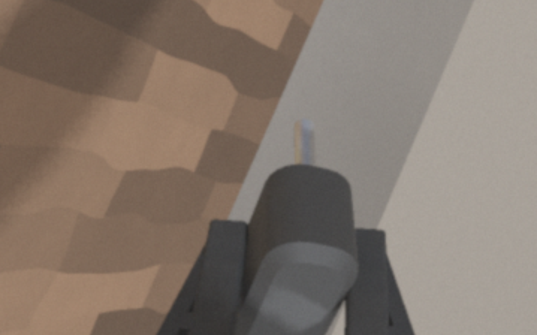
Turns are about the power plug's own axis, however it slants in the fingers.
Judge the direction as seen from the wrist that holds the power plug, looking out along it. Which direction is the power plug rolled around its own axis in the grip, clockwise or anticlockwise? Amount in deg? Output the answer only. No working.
16° clockwise
